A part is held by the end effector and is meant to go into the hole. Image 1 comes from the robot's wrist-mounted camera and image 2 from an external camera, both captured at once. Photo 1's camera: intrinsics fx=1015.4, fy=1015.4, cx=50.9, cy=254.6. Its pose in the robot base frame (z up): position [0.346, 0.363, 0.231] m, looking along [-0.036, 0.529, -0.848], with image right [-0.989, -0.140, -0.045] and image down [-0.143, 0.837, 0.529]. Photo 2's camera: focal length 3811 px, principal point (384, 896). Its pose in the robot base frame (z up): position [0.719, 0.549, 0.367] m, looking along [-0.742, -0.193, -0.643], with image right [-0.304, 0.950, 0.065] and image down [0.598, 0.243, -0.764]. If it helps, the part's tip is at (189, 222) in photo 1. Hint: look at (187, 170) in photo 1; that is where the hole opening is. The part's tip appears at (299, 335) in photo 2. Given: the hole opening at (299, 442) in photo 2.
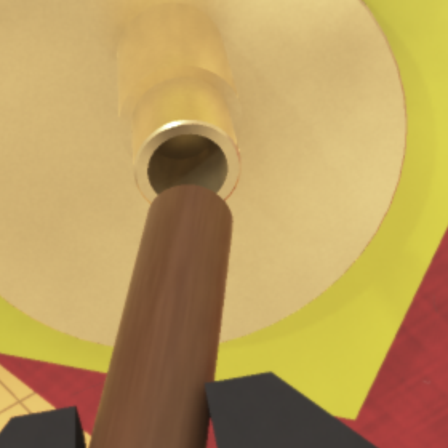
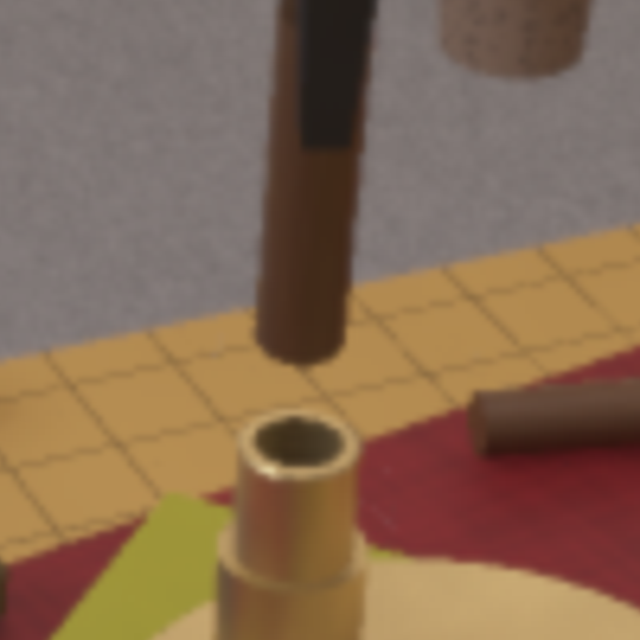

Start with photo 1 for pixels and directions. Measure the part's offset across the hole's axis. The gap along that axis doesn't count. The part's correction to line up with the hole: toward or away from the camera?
Away
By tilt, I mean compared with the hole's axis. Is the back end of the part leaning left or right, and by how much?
Left, 10°
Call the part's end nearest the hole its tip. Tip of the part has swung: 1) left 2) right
2
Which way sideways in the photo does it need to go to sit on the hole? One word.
right
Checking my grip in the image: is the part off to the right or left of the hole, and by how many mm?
Left, 0.7 mm
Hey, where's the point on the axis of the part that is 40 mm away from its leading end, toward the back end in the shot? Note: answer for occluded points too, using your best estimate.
(151, 426)
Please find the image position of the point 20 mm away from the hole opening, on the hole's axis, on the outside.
(197, 239)
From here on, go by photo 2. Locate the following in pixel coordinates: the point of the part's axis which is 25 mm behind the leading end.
(312, 179)
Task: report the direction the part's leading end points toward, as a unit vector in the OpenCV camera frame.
[-0.08, 0.64, 0.76]
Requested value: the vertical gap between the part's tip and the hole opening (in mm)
16.4 mm
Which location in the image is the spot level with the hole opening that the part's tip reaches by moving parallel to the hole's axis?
(293, 445)
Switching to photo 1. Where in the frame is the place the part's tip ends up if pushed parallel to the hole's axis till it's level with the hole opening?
(181, 166)
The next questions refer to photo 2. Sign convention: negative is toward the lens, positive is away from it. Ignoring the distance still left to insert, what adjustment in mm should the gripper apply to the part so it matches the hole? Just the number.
0.8
